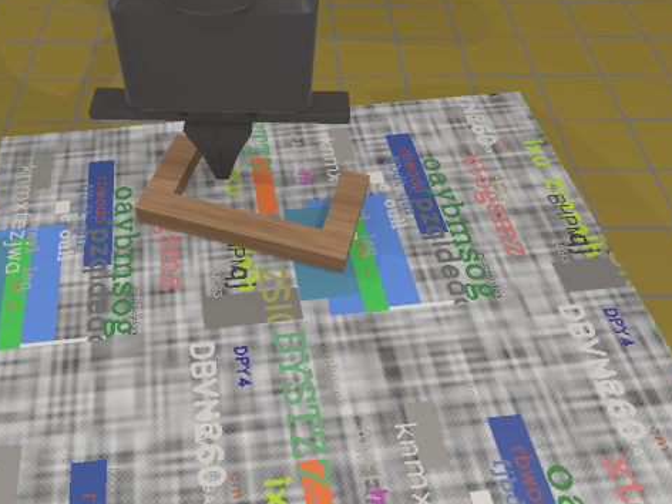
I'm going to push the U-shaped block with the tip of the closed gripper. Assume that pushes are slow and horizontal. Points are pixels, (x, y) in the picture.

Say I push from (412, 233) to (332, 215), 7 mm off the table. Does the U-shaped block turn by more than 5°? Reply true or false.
false
